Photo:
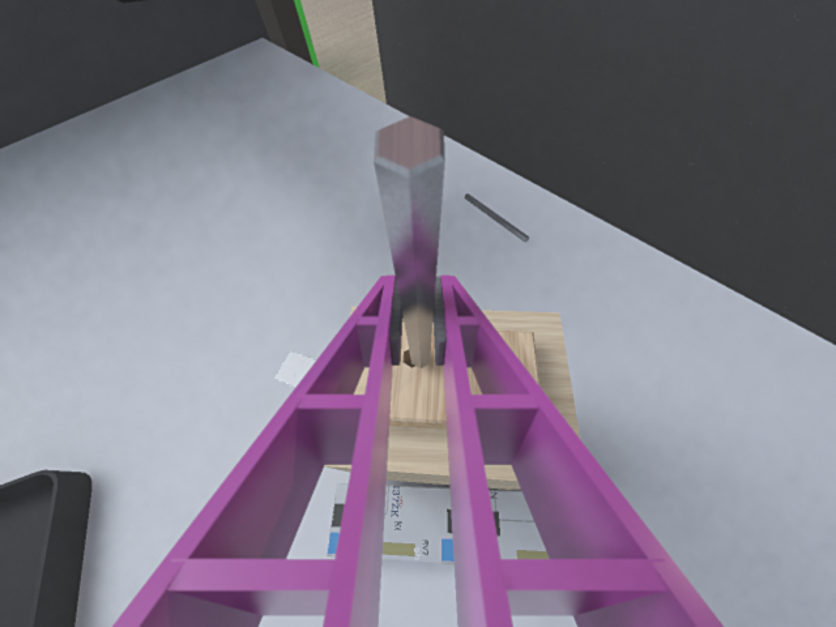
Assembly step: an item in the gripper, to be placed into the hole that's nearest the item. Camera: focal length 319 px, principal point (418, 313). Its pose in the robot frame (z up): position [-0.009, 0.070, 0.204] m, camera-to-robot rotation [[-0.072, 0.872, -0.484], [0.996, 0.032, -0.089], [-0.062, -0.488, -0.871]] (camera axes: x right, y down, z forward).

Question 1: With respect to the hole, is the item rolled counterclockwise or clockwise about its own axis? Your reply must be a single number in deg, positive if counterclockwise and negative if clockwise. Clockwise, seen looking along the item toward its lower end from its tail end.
4
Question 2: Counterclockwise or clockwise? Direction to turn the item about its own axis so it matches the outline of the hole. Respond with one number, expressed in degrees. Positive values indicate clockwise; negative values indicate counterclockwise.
4
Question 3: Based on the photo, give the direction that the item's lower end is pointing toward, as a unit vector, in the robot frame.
[-0.15, -0.05, -0.99]
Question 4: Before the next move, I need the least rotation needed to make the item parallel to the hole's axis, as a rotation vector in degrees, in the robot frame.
[3, -9, 0]
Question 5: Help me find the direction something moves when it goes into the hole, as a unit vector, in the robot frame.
[0.00, 0.00, -1.00]
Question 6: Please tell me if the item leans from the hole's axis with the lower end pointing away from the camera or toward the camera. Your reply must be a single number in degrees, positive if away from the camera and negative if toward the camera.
9
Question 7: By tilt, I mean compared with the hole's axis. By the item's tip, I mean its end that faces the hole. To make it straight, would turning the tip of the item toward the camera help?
Yes
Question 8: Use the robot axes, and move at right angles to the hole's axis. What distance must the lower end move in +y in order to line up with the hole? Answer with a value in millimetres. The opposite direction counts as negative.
-2.6
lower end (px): (420, 358)
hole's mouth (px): (412, 357)
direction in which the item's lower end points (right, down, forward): [0.02, 0.35, 0.94]
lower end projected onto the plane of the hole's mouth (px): (420, 359)
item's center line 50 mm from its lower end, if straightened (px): (405, 257)
